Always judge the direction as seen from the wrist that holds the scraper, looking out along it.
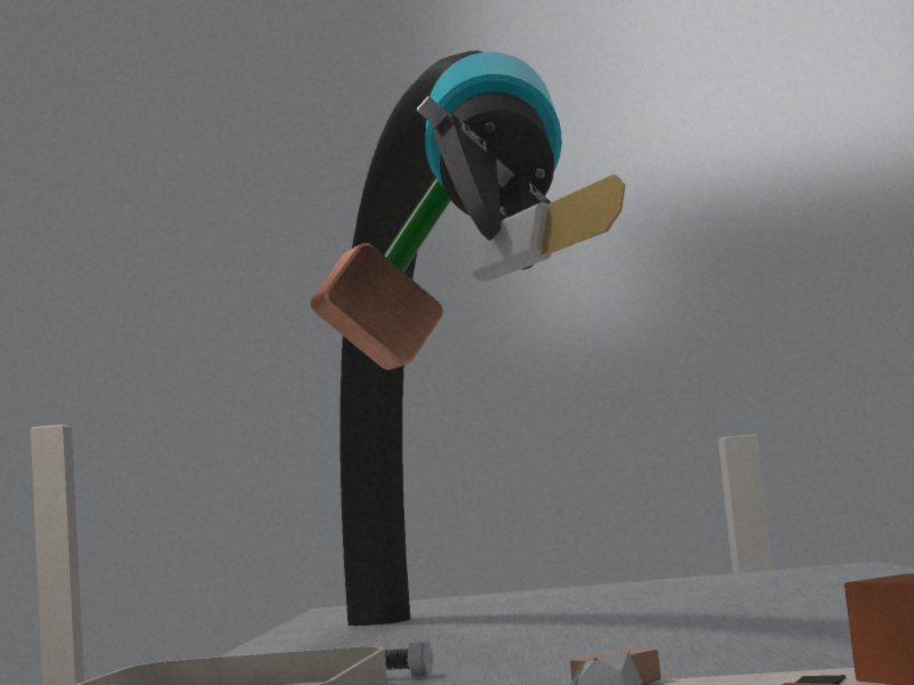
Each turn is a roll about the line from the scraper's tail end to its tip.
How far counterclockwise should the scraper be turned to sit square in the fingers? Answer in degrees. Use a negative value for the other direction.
+25
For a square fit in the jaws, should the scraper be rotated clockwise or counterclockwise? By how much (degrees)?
Counterclockwise, 25 deg
